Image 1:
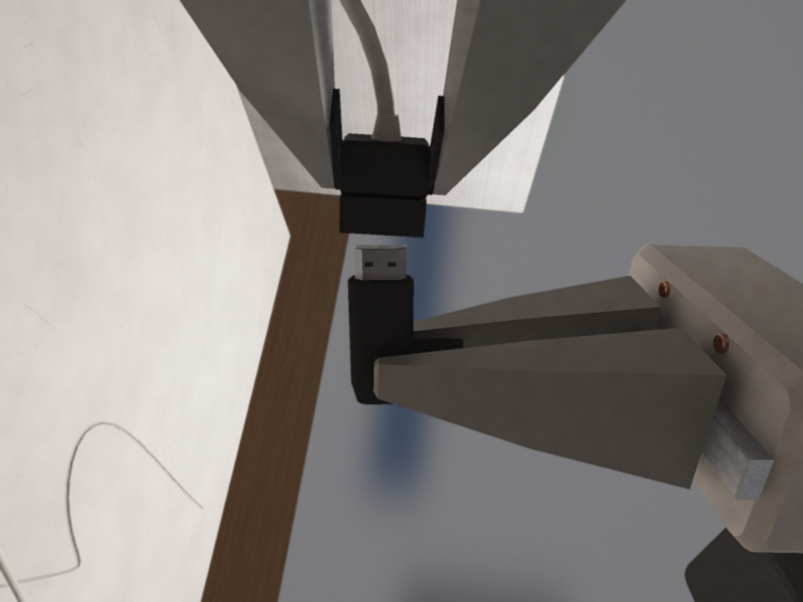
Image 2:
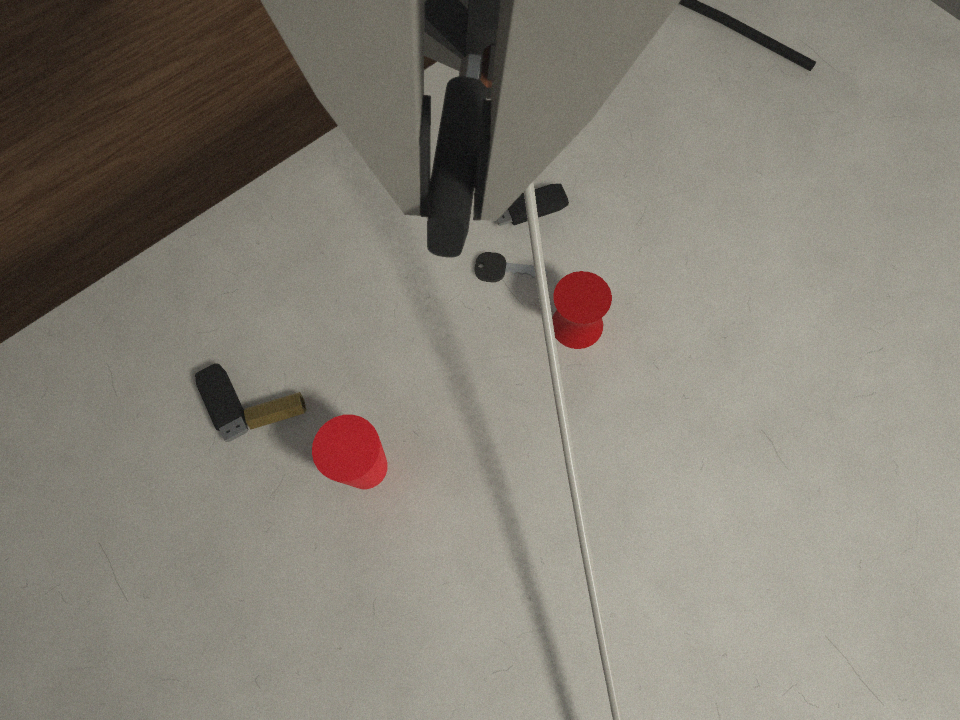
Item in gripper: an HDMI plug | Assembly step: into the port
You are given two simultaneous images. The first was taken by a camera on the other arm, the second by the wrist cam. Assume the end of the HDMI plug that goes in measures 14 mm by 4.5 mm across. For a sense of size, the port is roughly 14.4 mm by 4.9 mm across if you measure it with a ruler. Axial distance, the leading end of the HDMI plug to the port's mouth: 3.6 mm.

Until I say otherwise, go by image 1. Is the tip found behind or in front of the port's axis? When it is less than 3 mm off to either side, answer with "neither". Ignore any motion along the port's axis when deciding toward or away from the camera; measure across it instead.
In front

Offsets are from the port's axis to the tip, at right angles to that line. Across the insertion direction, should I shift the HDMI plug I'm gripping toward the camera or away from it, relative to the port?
I should shift it away from the camera.
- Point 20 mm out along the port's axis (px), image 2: (489,134)
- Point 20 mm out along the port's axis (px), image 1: (378,293)

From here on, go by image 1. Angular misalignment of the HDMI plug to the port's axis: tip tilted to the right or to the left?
Left

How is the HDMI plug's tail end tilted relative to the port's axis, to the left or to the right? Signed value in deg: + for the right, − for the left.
4
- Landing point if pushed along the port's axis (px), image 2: (470,65)
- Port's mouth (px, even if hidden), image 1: (381,227)
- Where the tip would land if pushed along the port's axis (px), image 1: (381,233)

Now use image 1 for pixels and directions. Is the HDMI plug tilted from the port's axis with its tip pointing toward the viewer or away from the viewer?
Away
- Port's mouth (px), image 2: (491,66)
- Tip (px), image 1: (380,246)
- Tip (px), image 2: (469,77)
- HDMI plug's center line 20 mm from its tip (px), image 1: (381,315)
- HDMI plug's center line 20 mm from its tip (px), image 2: (459,141)
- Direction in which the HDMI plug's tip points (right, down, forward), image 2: [0.11, -0.90, 0.41]
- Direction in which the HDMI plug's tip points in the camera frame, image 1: [0.00, -0.94, -0.35]
